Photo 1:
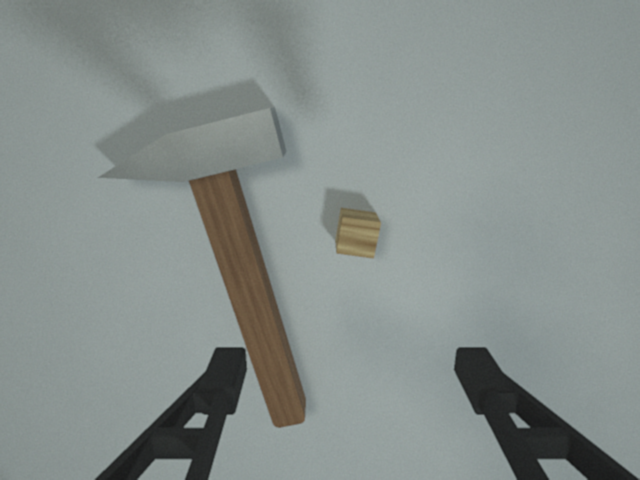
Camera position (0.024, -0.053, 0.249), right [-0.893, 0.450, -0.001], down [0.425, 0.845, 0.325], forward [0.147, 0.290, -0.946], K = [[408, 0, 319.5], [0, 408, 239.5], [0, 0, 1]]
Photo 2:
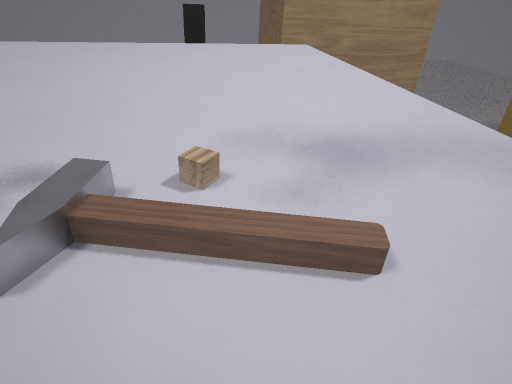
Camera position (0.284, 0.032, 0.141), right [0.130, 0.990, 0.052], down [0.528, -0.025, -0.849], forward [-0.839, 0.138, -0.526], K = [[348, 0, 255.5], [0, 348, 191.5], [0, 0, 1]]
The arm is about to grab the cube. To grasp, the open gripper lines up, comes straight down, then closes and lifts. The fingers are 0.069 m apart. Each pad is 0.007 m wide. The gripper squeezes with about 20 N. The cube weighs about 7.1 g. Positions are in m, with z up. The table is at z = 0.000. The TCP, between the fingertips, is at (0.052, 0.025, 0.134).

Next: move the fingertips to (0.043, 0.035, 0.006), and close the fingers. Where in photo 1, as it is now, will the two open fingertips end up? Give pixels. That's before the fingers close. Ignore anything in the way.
(301, 244) and (409, 244)

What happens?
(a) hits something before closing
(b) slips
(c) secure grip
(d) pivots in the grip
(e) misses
c
